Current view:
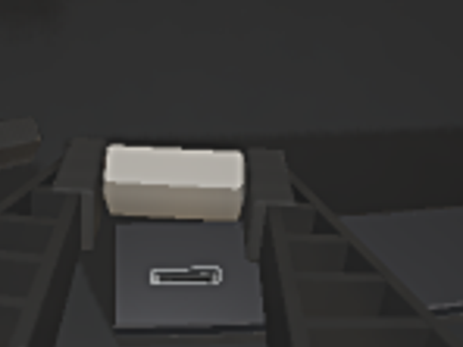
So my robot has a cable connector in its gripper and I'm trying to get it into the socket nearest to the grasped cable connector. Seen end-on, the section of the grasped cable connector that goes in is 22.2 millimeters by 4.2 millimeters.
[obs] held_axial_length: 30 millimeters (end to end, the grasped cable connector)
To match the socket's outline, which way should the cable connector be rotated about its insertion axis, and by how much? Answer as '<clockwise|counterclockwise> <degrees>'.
counterclockwise 5
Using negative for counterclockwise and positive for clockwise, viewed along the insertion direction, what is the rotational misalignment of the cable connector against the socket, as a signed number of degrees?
+5°
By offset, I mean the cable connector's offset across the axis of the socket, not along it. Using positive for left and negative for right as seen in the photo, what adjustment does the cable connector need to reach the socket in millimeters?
-5.6 mm
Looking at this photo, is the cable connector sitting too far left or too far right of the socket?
It's sitting too far left.
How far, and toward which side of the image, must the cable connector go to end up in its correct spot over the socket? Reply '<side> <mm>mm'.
right 5.6mm
